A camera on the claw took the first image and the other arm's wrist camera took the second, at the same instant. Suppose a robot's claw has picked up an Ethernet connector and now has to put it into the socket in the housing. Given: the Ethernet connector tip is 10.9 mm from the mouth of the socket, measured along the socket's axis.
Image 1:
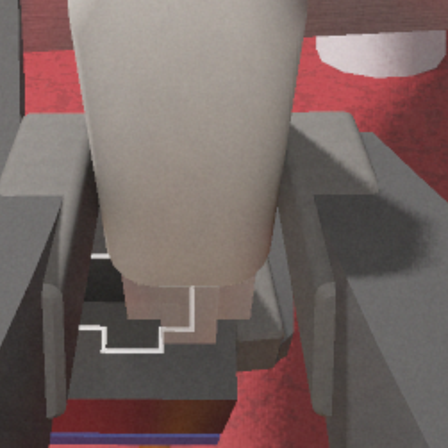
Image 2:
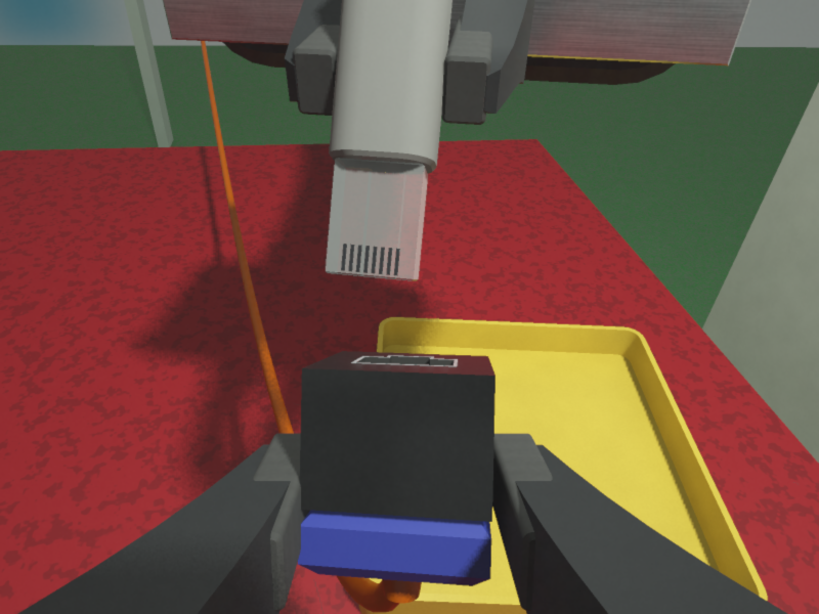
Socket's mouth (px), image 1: (133, 292)
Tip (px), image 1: (188, 285)
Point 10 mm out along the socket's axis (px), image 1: (136, 259)
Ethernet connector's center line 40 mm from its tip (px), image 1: (188, 68)
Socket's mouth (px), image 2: (406, 361)
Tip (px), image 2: (373, 277)
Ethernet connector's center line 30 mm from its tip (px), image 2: (393, 51)
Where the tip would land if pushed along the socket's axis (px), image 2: (371, 357)
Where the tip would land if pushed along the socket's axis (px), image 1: (181, 319)

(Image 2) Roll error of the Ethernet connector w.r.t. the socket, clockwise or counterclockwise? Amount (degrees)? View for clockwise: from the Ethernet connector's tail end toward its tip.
0 deg

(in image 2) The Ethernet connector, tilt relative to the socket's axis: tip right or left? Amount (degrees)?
Left, 4 deg

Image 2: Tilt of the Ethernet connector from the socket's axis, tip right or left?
Left

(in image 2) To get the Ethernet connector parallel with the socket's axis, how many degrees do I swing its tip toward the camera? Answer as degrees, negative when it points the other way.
+2

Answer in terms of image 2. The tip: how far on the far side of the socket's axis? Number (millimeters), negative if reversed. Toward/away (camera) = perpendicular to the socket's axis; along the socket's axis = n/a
+3.4

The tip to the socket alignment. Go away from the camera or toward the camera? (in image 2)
Toward

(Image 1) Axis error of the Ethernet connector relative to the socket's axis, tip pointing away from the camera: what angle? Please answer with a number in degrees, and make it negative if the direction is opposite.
-1
